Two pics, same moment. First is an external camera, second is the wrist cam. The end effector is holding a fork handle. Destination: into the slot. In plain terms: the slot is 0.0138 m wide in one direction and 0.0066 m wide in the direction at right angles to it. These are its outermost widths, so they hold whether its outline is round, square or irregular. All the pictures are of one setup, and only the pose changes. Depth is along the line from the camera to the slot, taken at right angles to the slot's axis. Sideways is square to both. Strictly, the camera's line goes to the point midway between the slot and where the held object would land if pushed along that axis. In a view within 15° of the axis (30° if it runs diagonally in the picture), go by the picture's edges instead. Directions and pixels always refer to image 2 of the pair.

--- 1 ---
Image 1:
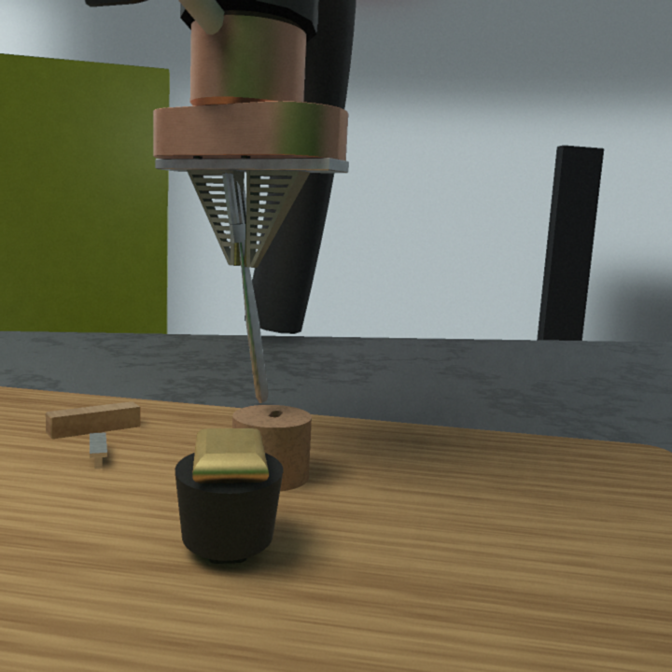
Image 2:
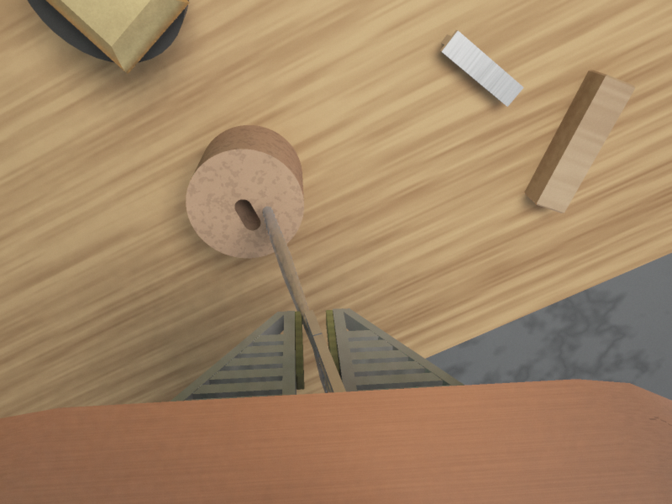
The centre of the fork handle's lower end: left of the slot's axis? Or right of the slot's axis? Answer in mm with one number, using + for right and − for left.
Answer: 7.9
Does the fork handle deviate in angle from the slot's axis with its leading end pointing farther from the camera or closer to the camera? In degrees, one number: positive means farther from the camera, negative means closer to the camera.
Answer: 5
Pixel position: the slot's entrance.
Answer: (247, 215)

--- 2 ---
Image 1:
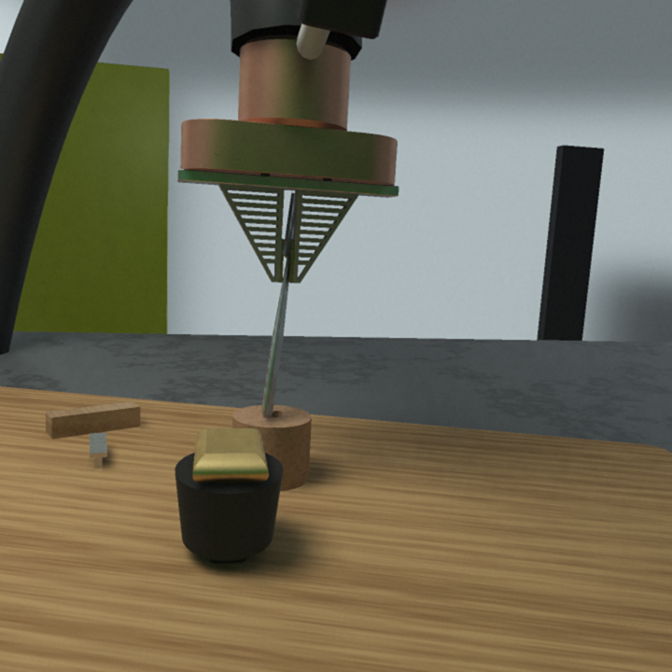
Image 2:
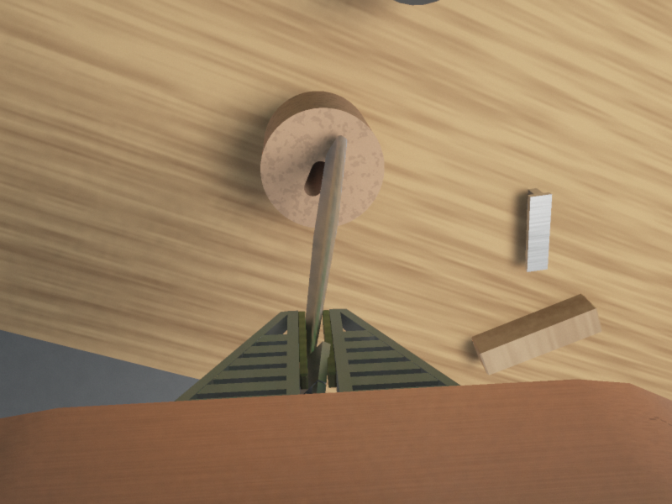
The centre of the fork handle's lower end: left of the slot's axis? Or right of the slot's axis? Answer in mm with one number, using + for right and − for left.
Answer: 10.4
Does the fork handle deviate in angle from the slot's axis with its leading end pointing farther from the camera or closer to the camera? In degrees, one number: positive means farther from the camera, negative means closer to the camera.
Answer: -17
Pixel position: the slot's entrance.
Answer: (316, 178)

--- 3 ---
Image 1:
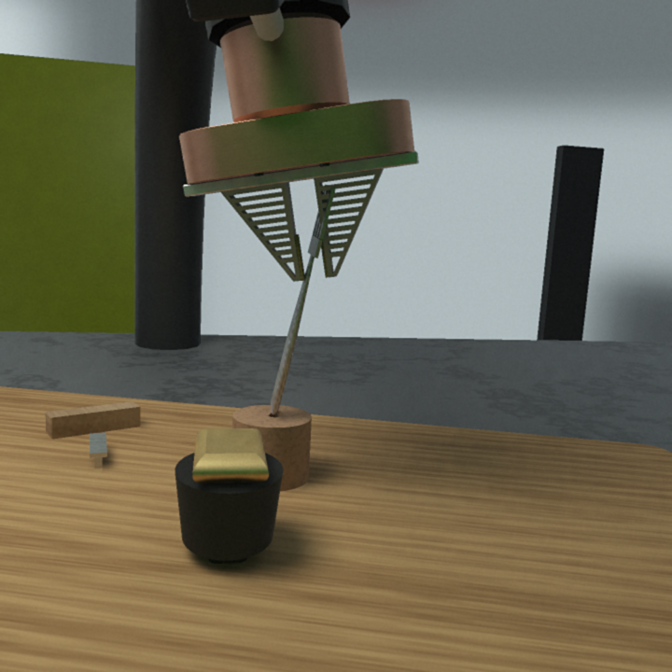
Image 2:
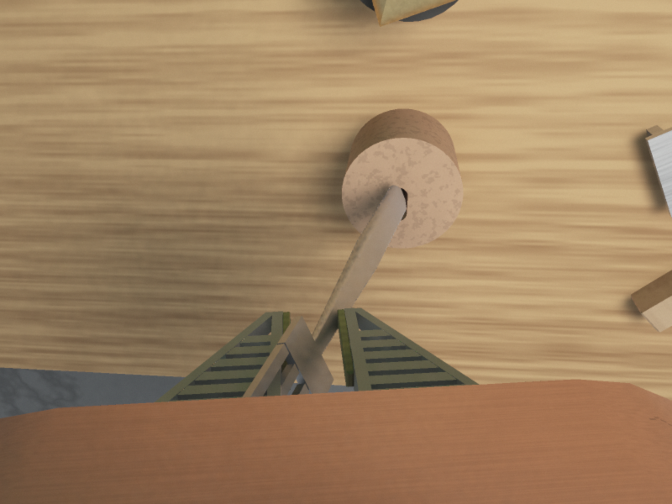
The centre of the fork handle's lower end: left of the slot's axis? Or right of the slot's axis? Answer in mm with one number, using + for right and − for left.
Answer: 0.5
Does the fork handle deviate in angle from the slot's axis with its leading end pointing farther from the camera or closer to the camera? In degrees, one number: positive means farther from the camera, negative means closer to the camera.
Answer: 1
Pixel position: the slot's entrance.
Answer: (398, 204)

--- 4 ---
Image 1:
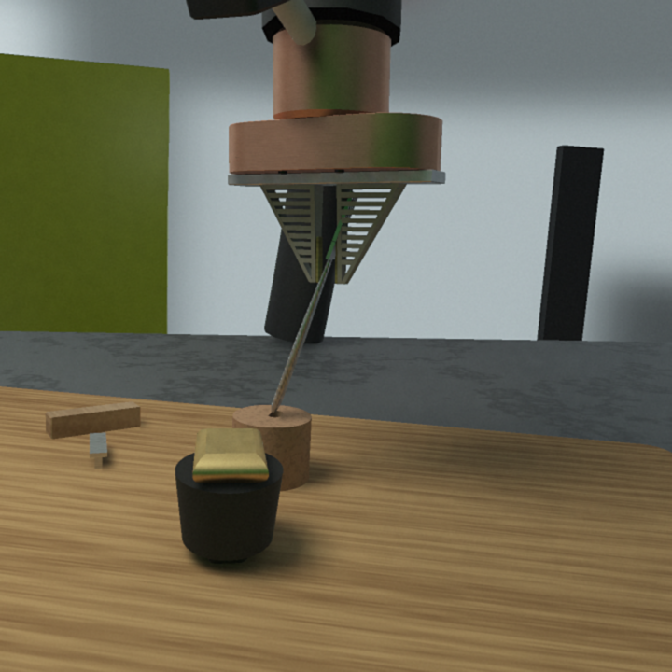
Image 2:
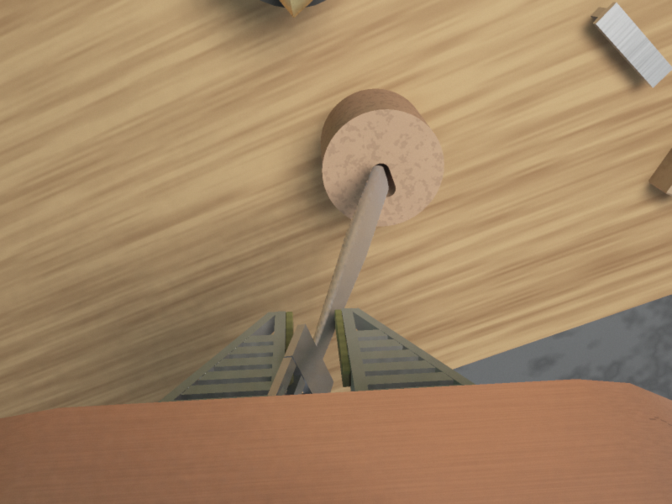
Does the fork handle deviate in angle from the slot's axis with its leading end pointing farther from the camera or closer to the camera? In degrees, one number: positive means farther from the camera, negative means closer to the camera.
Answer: -2
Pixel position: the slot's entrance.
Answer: (383, 180)

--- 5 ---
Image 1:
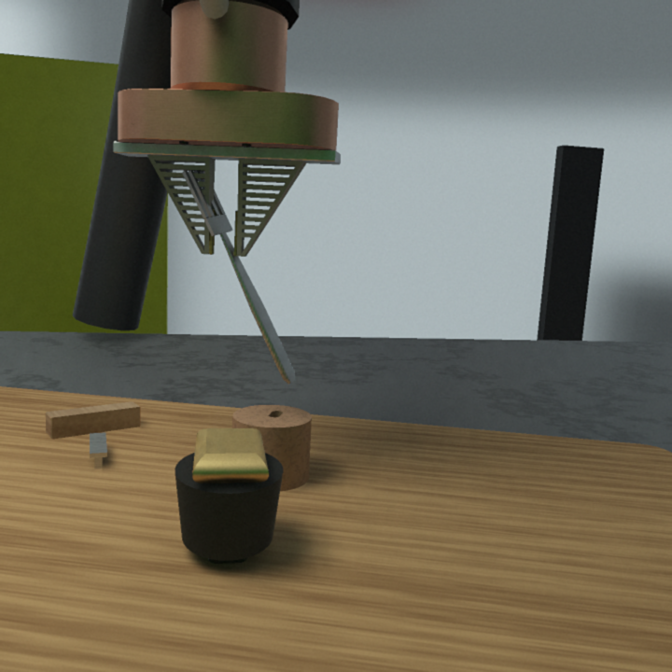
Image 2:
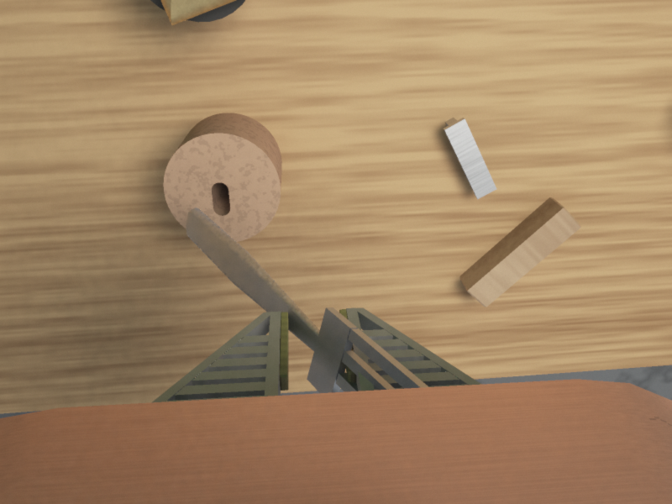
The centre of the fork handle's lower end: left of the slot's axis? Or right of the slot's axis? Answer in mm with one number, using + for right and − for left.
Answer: -8.0
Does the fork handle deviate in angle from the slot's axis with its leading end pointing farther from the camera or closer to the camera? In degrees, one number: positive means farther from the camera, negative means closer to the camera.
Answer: 13
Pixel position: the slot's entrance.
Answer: (221, 199)
